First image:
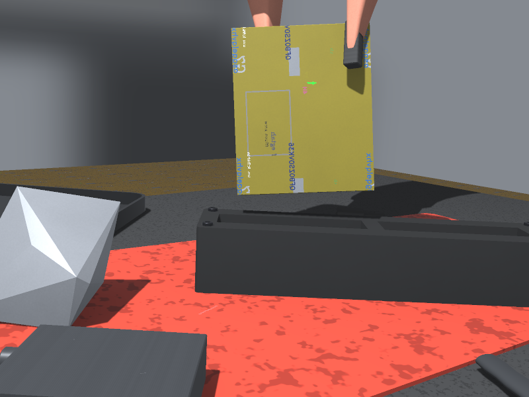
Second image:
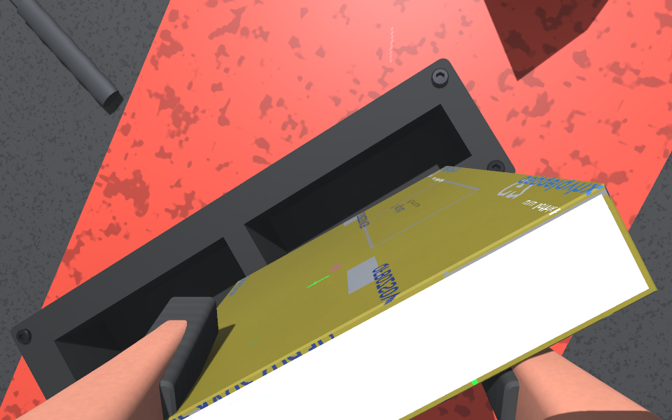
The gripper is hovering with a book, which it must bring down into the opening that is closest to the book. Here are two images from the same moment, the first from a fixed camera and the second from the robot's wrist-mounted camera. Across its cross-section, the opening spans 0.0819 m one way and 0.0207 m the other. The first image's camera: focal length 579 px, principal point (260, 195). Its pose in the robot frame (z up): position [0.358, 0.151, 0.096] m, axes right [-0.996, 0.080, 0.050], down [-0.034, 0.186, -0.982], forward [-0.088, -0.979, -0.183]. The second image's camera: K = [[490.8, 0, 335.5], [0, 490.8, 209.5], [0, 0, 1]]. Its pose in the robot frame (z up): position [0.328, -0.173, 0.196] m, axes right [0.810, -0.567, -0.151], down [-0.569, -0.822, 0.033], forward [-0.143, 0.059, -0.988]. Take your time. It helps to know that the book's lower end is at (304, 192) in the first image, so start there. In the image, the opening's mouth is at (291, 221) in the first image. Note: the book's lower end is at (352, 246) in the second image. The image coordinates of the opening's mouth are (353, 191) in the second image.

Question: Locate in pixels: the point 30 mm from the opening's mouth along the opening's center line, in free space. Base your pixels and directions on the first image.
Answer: (294, 167)

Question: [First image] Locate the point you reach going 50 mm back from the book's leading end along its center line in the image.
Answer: (302, 105)

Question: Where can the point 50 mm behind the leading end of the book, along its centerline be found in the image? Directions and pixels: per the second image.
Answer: (359, 287)

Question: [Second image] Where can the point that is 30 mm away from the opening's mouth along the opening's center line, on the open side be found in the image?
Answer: (341, 190)

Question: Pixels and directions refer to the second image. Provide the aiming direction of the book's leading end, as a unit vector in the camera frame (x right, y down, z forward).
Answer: [0.01, -0.11, 0.99]

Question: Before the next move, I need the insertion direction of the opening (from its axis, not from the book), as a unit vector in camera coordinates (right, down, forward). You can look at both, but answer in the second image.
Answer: [0.15, -0.03, 0.99]

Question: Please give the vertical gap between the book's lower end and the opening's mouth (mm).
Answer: 13.8 mm

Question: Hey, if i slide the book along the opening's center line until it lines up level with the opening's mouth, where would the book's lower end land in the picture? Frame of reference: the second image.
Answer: (357, 241)

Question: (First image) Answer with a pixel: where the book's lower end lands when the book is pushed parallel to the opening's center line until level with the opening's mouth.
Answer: (303, 215)

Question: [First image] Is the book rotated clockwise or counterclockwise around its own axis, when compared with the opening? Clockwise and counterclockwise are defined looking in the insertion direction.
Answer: Clockwise

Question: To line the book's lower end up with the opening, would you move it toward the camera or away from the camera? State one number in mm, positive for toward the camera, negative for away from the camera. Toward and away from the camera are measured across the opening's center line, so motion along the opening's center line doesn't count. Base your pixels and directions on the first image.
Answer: 16.7

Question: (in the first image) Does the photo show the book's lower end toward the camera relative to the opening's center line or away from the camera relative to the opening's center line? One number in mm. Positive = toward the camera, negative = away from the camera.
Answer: -16.7

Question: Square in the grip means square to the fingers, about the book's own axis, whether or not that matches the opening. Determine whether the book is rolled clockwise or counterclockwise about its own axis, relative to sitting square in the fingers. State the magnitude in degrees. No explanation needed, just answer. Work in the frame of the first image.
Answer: Counterclockwise, 29.2 degrees

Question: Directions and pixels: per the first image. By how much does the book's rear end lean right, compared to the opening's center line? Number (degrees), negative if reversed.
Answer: -5.5

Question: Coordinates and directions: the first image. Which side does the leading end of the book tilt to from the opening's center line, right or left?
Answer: Right

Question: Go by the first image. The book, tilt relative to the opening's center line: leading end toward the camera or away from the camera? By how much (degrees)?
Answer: Toward, 7.8 degrees

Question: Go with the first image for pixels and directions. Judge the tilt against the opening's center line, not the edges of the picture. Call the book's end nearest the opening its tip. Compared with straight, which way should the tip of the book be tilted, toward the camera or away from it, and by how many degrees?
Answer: Away from the camera, 7.8°

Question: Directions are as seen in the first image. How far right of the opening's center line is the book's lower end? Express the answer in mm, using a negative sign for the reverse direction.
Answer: 6.6

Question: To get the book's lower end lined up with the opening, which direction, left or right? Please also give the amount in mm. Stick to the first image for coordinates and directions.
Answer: Left, 6.6 mm

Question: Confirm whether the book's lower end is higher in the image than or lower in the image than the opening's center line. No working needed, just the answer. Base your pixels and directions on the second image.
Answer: Lower

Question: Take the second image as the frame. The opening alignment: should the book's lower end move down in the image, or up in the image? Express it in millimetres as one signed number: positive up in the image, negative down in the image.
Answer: 18.0
